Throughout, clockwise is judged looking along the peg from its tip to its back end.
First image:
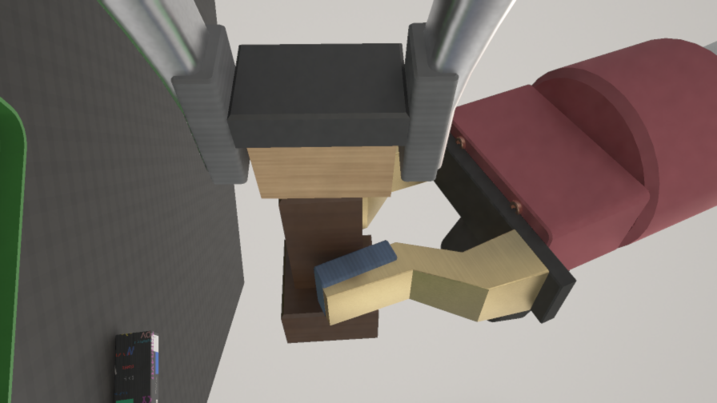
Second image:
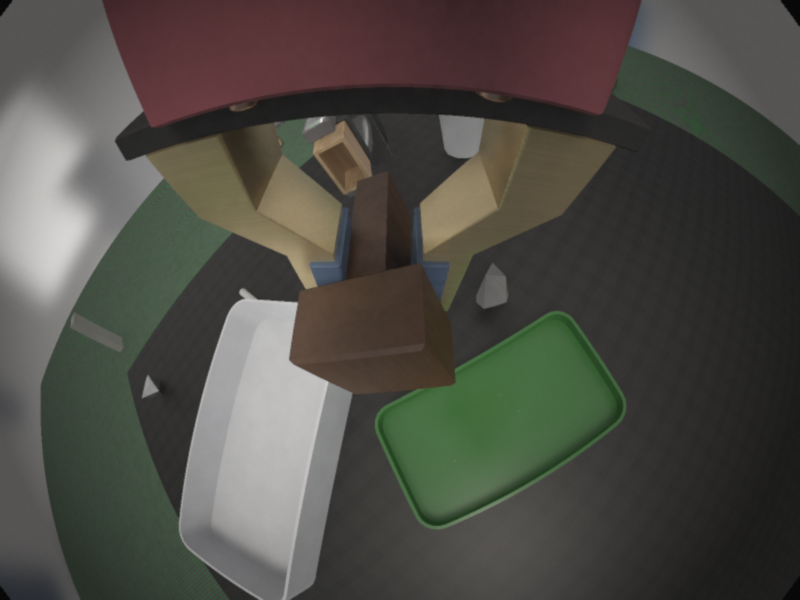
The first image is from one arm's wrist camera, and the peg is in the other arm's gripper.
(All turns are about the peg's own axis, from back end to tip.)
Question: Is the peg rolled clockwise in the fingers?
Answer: Yes
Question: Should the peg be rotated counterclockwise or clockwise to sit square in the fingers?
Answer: Counterclockwise
